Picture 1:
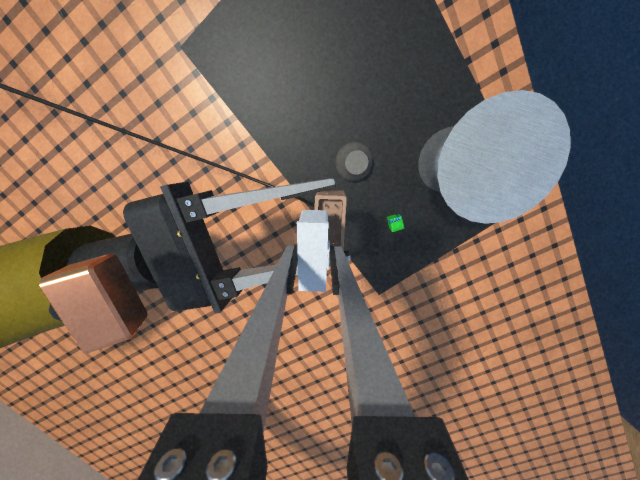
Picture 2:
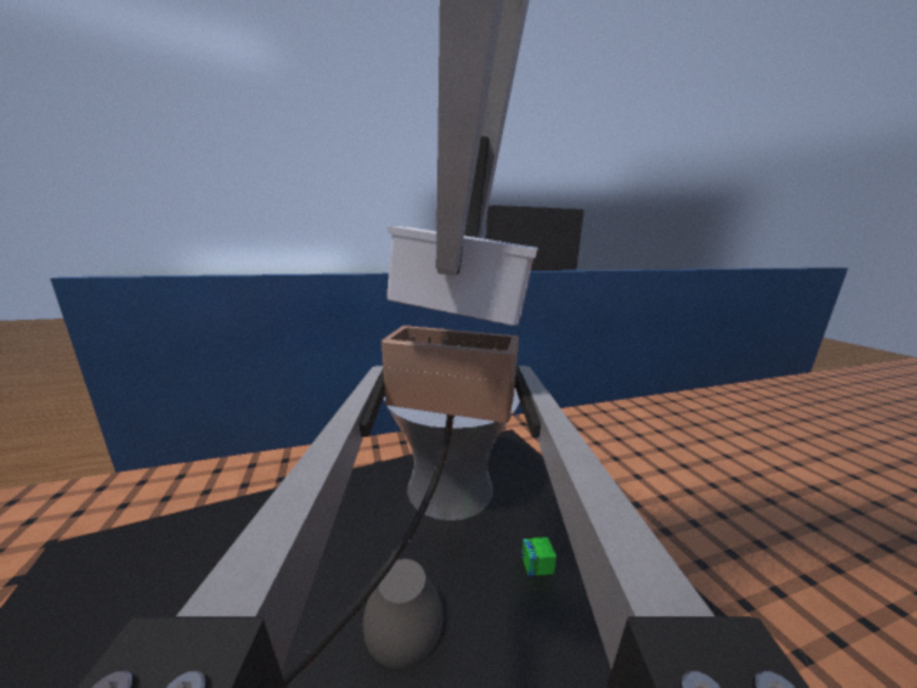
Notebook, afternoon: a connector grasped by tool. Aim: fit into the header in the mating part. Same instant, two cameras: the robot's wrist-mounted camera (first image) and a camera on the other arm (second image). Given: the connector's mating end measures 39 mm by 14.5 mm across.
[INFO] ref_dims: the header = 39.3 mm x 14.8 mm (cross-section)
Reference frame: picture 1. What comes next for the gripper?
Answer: Tilt the connector's rear end 2° to the left and 7° toward the viewer, pivoting on its leading end. Move the connector 8.1 mm to the right and 4.1 mm toward the viewer. Then push it straight in.
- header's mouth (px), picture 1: (329, 230)
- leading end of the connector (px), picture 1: (314, 241)
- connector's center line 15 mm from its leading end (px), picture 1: (312, 254)
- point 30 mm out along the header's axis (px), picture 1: (328, 247)
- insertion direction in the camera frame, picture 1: [0.07, -0.34, 0.94]
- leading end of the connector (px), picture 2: (455, 307)
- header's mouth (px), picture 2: (451, 338)
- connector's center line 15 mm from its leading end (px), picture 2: (462, 257)
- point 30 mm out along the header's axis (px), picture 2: (452, 246)
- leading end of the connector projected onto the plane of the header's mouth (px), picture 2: (454, 347)
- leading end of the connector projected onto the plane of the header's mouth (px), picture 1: (315, 234)
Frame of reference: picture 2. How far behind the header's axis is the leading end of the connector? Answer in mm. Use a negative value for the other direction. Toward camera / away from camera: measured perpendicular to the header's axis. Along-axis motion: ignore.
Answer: -9.0
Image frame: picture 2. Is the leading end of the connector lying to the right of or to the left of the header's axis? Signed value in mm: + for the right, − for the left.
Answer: 1.0
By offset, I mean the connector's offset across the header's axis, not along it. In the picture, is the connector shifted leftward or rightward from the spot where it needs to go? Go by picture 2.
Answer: It's shifted rightward.
